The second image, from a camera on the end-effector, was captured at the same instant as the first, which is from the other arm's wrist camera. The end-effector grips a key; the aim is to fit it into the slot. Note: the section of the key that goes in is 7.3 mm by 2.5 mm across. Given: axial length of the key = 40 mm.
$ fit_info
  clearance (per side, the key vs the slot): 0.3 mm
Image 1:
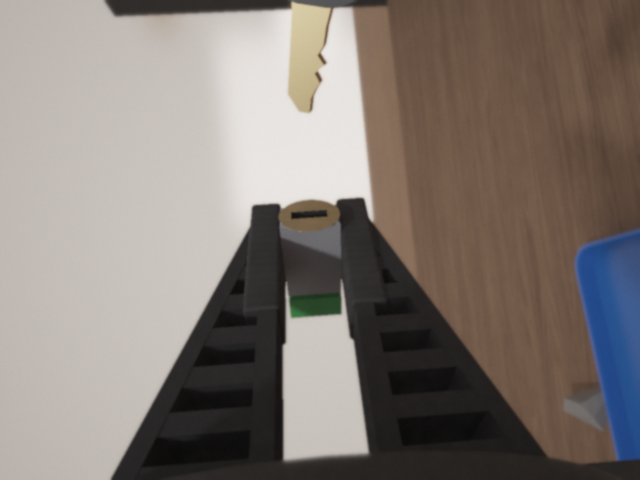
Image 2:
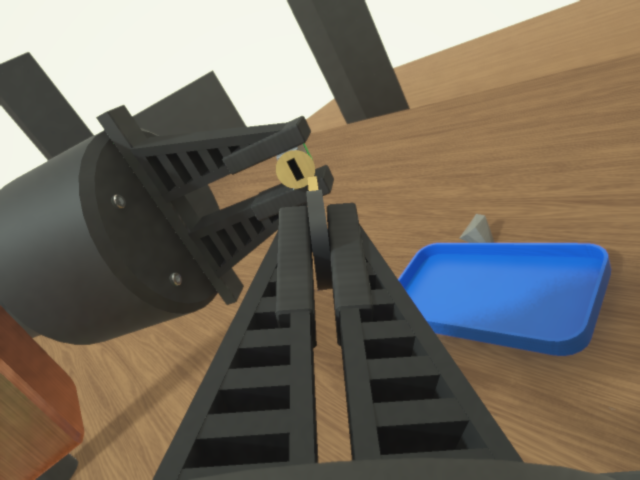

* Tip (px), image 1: [305, 110]
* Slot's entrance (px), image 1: [309, 214]
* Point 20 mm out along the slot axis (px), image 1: [302, 125]
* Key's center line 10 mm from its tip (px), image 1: [310, 58]
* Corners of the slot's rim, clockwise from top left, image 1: [291, 212], [326, 209], [327, 216], [291, 219]
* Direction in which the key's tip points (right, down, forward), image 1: [-0.10, 0.81, 0.58]
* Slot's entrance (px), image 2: [295, 169]
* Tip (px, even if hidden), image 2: [312, 183]
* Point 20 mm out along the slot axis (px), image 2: [293, 188]
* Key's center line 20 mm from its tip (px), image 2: [316, 218]
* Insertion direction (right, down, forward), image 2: [-0.03, -0.43, 0.90]
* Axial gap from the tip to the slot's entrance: 2.08 cm
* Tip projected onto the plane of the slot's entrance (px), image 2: [311, 164]
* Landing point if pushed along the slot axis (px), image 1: [311, 201]

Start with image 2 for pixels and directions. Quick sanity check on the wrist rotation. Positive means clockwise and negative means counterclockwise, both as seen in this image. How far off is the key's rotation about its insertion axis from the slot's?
20°

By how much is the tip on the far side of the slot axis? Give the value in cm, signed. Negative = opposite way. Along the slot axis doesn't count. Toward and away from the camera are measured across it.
-0.19

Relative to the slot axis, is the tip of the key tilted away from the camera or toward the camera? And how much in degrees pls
Toward, 8°

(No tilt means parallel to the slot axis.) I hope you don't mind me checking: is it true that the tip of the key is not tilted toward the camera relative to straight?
No

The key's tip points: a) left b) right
a

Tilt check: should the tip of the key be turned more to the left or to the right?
right

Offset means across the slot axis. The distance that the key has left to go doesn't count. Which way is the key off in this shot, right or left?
It's off to the right.

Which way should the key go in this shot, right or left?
It should go left.

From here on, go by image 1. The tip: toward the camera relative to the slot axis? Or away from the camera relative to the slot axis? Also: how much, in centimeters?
Away, 0.57 cm

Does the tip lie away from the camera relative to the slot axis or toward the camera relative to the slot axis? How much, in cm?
Away, 0.57 cm
